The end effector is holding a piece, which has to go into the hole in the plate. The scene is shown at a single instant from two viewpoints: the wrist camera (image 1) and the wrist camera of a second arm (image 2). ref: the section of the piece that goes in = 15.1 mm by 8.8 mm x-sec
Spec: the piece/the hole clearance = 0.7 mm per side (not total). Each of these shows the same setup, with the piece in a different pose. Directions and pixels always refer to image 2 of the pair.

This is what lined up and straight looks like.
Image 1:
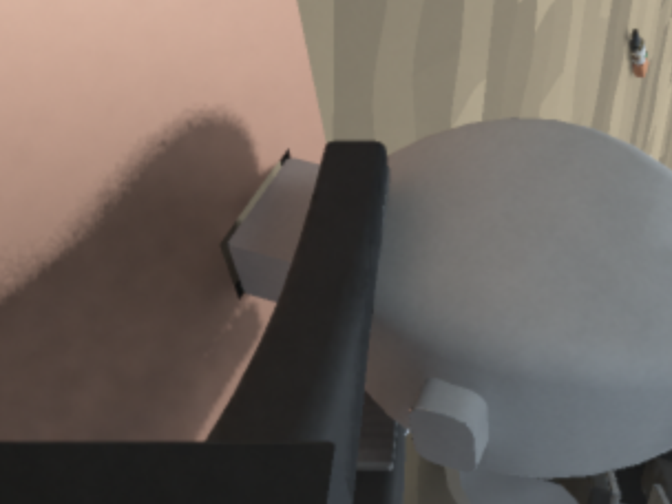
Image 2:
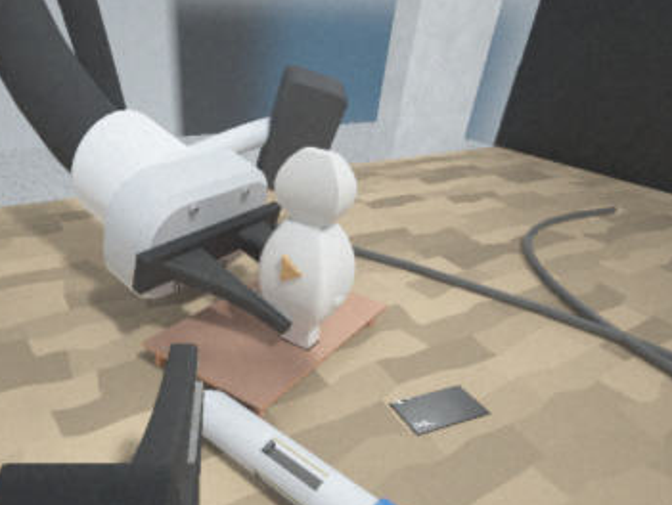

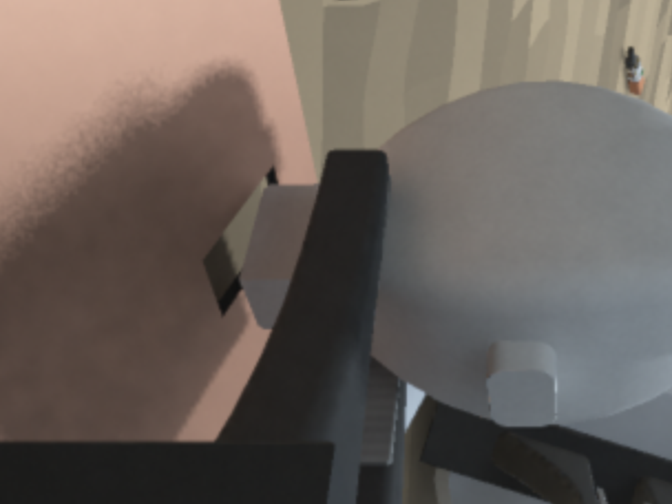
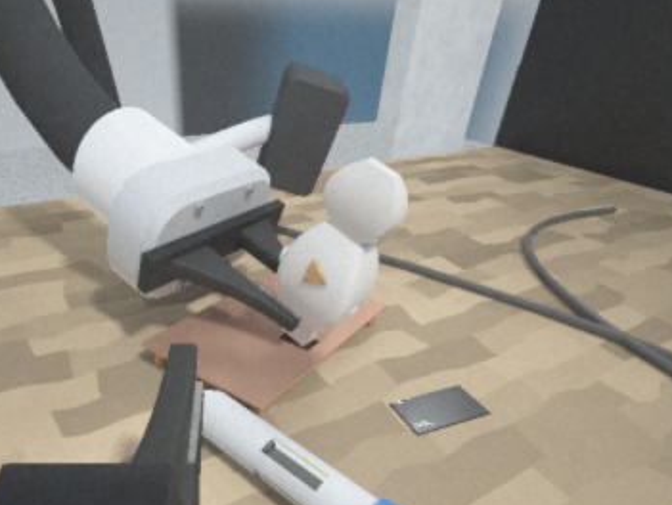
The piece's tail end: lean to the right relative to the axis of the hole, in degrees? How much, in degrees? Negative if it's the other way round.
17.1
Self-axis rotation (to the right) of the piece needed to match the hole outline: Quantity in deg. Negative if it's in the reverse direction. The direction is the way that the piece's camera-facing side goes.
-0.2
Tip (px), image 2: x=296, y=333
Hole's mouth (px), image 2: x=299, y=339

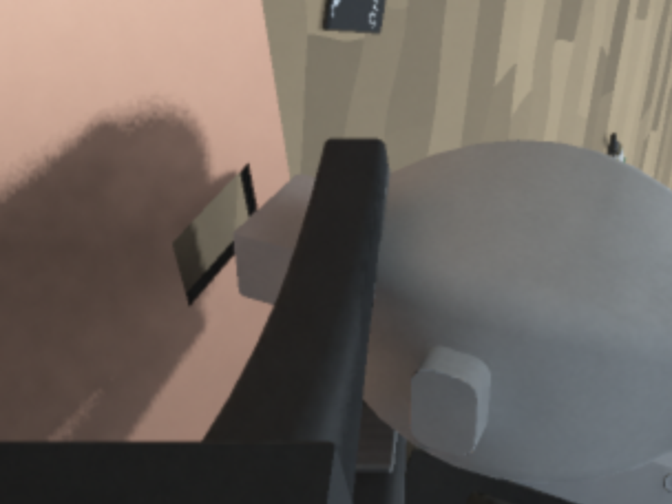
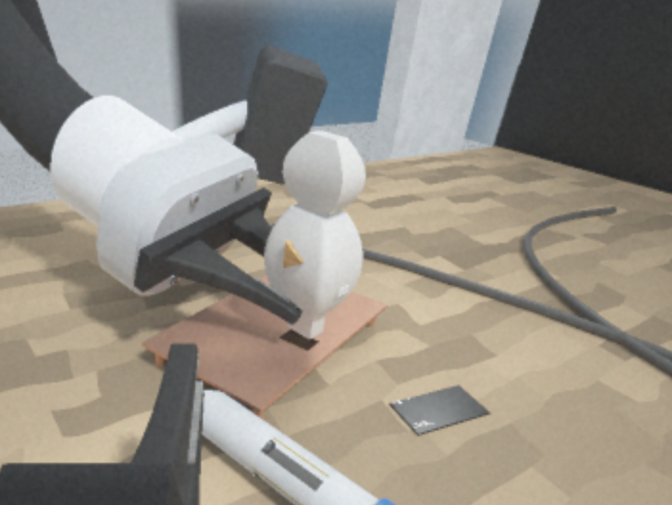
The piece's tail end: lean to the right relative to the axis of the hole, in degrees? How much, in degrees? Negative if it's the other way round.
0.5
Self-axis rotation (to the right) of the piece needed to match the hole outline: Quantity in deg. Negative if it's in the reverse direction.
7.8
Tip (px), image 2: x=304, y=329
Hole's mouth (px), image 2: x=299, y=339
